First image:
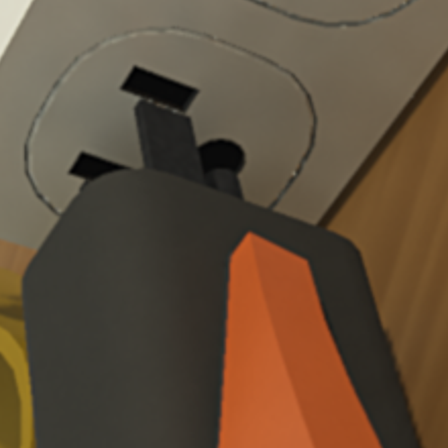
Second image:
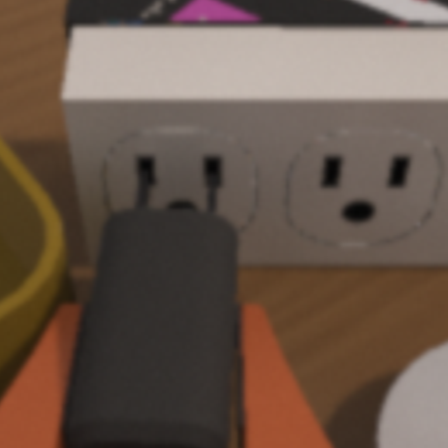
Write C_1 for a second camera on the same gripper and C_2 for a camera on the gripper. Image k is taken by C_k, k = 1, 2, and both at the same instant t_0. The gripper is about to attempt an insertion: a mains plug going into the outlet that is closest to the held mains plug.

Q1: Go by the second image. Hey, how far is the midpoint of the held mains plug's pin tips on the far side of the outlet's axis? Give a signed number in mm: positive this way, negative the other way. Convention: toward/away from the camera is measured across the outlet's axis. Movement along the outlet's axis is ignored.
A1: 0

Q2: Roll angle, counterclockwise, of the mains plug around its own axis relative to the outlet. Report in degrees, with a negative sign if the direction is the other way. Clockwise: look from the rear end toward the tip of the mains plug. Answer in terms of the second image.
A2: -1

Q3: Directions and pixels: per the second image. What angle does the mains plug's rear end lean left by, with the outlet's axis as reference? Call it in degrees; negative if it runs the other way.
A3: 3

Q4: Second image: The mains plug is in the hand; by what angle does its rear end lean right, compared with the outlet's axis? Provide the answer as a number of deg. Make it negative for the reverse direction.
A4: -3

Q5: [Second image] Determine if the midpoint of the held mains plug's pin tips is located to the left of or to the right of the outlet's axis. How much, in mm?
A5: 0 mm
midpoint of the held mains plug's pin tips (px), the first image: (173, 165)
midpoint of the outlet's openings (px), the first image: (172, 146)
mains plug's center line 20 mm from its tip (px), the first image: (198, 293)
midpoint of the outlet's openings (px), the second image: (180, 190)
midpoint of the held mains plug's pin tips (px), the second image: (179, 202)
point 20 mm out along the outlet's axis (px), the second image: (177, 269)
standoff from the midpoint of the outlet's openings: 4 mm
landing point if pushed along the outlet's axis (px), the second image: (180, 189)
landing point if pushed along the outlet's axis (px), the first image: (169, 145)

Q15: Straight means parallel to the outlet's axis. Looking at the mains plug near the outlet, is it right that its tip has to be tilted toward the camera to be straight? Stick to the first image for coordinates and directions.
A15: No
